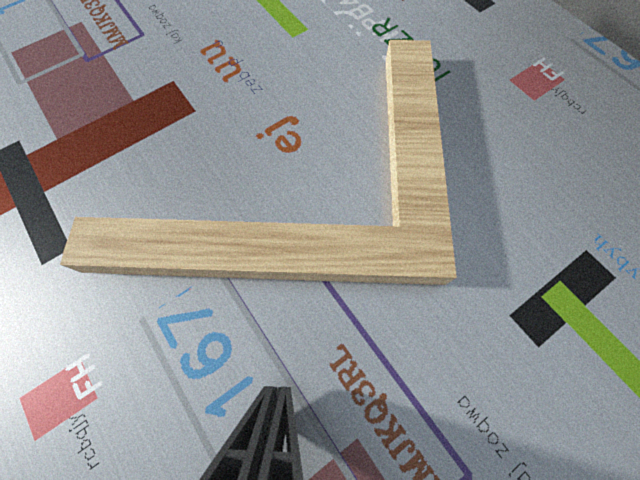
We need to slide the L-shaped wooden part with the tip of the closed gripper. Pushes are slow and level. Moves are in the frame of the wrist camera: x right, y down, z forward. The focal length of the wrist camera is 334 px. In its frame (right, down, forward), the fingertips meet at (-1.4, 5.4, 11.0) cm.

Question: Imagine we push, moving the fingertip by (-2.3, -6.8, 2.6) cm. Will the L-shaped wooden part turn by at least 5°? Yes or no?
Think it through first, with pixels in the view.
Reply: The push goes from (277, 405) to (229, 206).
In the view, it goes mostly up.
The center of mass is at (327, 198).
The push's line passes left of the center of mass.
Pushing up, left of the center of mass, turns it clockwise.
Answer: Yes

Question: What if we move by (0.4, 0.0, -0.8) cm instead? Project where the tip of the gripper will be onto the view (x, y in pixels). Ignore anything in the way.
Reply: (288, 418)
